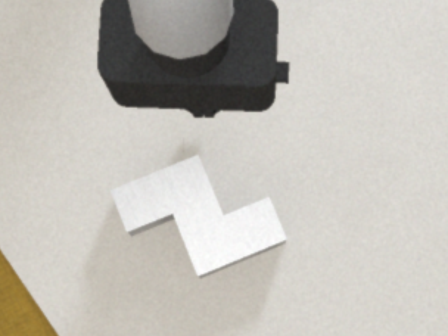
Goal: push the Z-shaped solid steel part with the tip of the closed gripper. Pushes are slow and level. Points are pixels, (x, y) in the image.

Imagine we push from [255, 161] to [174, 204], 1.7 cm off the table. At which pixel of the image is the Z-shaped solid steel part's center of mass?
[199, 217]

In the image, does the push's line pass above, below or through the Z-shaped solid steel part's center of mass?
Above it

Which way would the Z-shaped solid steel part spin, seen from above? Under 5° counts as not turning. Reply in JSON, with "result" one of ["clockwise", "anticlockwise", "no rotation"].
{"result": "anticlockwise"}
